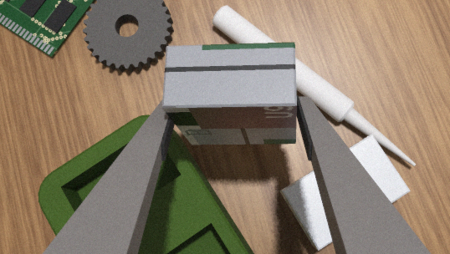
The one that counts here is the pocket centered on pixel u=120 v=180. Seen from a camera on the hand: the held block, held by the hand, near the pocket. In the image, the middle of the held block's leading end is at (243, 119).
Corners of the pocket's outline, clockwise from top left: (60, 186), (151, 127), (181, 174), (88, 237)
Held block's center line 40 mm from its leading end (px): (230, 80)
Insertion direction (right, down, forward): [0.03, 0.25, 0.97]
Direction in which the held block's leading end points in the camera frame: [0.10, 0.37, 0.92]
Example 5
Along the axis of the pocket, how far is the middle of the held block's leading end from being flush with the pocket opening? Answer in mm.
Hard to tell from nearly end-on: probably 0 to 19 mm. A look from the side would settle it.
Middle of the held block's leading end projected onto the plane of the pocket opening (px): (243, 121)
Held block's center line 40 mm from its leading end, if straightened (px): (241, 97)
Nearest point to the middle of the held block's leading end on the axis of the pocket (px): (116, 180)
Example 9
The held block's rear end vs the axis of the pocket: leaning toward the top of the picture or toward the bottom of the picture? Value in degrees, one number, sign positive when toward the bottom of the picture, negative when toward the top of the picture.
-7
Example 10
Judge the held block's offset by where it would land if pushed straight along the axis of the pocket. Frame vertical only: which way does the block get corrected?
Toward the bottom
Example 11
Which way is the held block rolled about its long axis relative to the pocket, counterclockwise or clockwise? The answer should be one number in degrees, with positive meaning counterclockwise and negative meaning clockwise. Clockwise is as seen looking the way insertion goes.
-34
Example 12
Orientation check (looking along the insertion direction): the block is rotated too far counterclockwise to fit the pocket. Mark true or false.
False
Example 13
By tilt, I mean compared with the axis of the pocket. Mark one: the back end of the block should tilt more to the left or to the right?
right
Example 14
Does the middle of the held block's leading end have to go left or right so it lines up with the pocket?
Left
